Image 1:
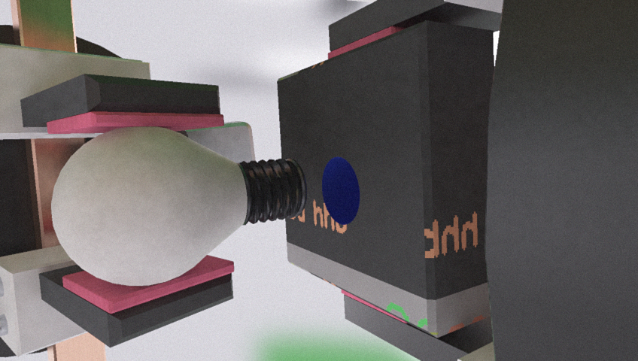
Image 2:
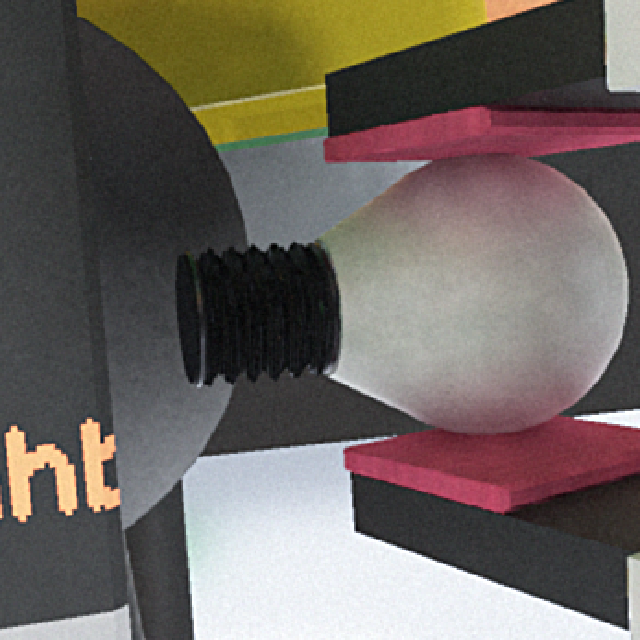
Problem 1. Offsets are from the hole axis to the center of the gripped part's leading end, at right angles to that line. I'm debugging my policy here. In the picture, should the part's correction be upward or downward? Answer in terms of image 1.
Downward
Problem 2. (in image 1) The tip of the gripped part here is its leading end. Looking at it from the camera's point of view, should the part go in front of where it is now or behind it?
front
